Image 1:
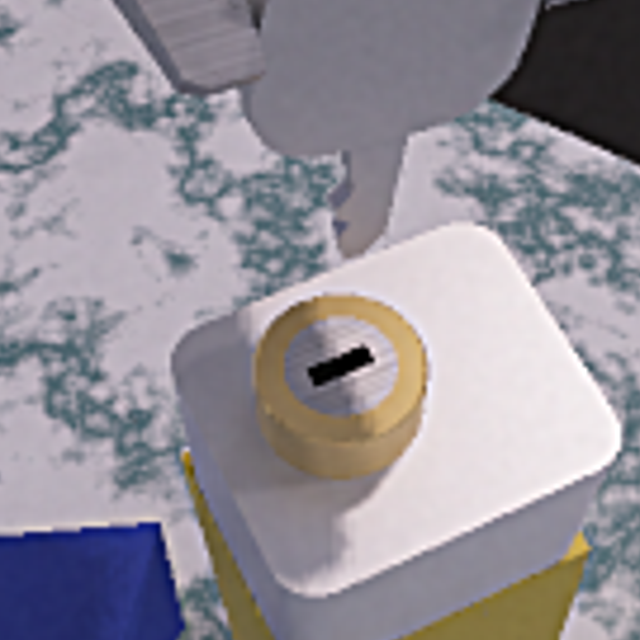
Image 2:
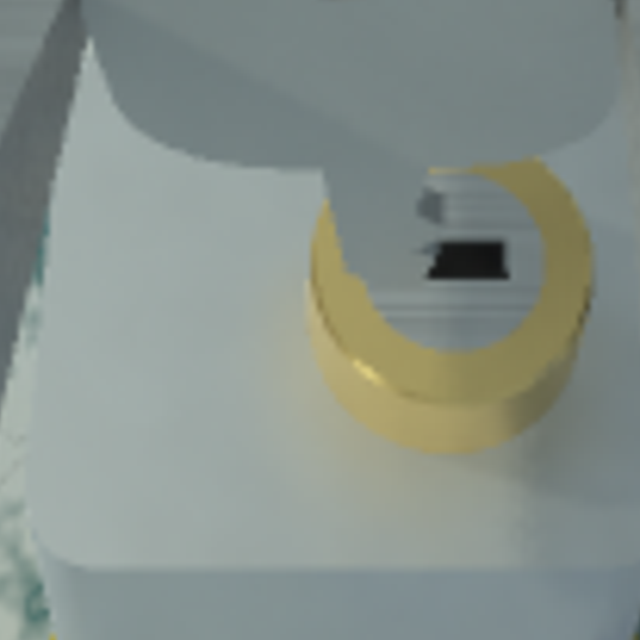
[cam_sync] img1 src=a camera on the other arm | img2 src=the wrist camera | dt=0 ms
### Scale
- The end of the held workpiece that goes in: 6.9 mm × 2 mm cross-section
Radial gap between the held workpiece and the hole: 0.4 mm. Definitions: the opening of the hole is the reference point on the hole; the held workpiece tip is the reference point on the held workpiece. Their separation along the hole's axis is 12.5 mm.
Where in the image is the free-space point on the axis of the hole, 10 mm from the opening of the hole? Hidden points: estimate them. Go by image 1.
(341, 320)

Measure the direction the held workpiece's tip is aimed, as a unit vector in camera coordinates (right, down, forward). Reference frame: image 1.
[-0.12, 0.41, 0.90]

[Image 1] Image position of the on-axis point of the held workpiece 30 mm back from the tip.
(389, 51)

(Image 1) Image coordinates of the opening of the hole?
(340, 365)

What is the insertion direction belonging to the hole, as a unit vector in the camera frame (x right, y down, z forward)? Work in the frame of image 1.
[-0.02, 0.36, 0.93]

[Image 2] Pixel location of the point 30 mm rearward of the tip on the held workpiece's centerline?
(362, 56)

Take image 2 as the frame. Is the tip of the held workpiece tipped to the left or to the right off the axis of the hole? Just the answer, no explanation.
Right

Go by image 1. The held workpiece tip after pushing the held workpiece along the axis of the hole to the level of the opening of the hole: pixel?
(347, 310)

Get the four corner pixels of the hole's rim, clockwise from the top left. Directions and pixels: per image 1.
(304, 369), (365, 343), (376, 362), (315, 388)

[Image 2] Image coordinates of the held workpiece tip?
(404, 274)

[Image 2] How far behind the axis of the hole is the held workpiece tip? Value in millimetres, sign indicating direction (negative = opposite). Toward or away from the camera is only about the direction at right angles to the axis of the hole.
-7

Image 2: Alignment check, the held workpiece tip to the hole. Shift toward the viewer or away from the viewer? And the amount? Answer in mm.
Away, 7 mm

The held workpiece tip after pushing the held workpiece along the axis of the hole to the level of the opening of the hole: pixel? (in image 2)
(396, 349)

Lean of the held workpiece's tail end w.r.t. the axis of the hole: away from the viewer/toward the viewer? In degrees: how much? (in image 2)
Toward, 2°

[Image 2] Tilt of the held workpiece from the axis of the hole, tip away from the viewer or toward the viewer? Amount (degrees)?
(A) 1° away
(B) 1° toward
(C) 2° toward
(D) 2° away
D

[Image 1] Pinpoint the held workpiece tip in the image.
(349, 250)

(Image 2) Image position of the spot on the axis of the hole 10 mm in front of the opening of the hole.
(461, 197)

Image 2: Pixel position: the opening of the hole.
(453, 259)
